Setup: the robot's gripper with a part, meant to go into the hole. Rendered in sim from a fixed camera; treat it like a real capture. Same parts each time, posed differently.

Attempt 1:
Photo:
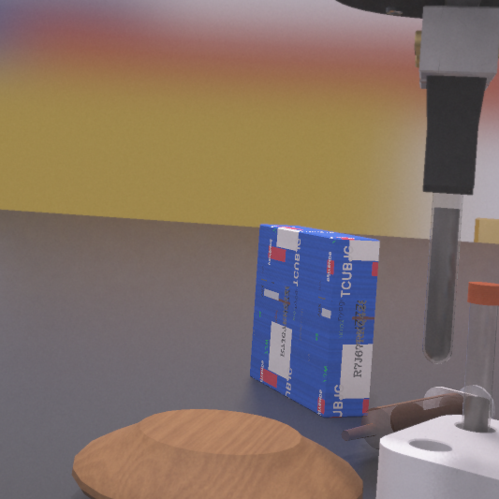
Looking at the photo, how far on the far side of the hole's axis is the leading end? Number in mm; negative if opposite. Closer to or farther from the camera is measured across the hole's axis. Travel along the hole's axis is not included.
0.0
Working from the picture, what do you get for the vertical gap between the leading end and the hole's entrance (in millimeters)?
22.5 mm

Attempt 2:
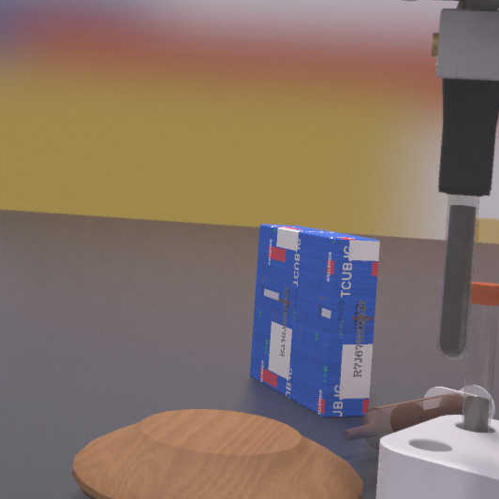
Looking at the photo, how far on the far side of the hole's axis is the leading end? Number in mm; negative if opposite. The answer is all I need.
+3.2
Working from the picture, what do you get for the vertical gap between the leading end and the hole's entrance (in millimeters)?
23.5 mm

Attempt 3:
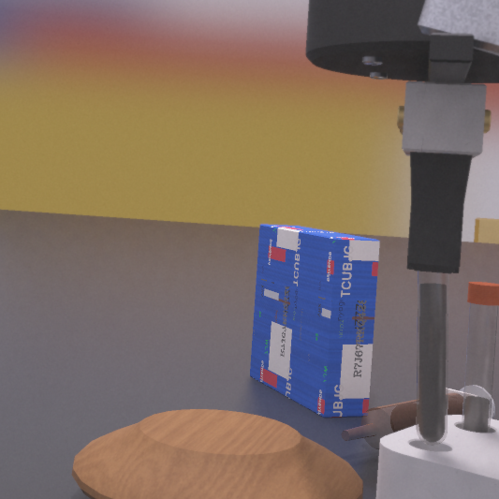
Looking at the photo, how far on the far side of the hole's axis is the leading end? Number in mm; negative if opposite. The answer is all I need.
-7.8
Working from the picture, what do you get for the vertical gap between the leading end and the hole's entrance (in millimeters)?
2.2 mm

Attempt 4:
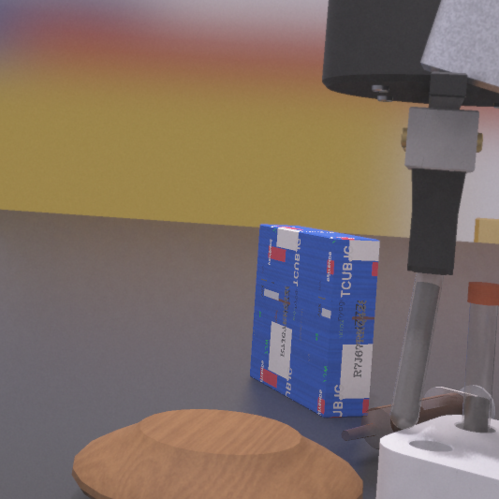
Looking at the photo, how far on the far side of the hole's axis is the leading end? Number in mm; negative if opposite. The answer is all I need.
+9.2
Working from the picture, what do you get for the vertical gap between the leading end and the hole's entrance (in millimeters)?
1.1 mm

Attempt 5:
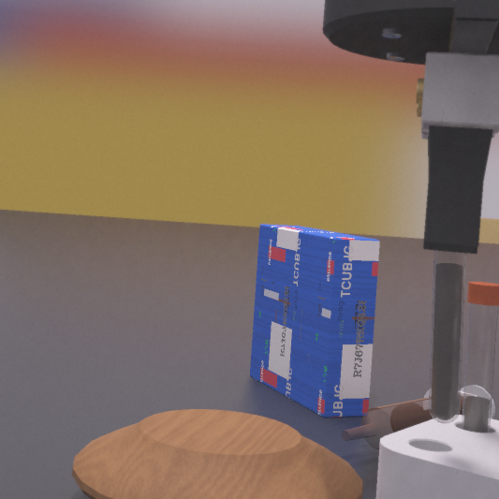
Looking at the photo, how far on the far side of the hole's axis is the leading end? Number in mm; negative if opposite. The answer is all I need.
-6.2
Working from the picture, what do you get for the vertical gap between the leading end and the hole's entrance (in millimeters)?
8.2 mm

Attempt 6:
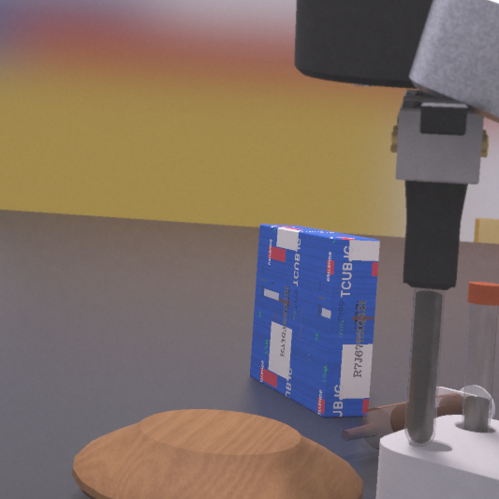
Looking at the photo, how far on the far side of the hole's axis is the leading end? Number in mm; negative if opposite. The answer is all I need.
-3.6
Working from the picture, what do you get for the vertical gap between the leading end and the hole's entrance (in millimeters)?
0.6 mm
